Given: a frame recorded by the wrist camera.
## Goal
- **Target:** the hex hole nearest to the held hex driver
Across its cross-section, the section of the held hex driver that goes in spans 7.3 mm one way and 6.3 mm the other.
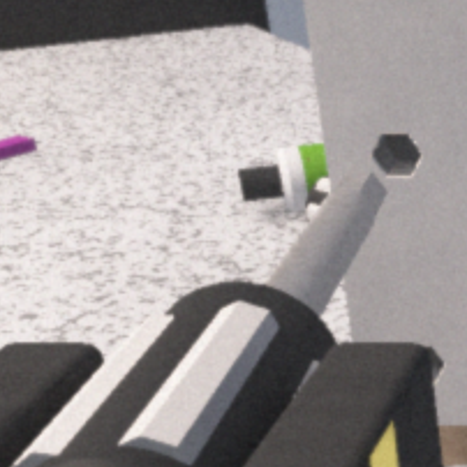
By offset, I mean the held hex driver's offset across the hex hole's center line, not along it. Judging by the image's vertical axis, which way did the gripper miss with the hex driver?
Up
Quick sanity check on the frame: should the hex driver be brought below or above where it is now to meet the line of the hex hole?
Below
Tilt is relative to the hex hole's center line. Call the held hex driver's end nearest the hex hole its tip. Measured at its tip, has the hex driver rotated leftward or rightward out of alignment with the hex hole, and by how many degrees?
Leftward, 3°
